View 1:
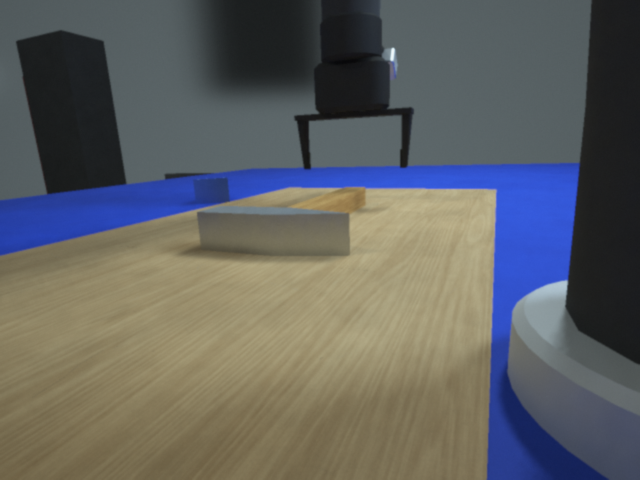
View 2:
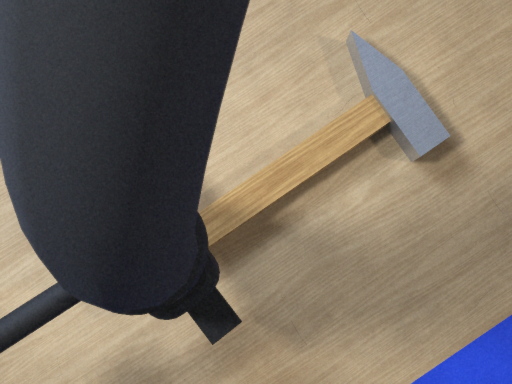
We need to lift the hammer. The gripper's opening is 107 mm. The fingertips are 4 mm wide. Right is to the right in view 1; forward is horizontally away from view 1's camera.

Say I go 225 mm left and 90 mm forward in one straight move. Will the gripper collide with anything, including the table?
No.
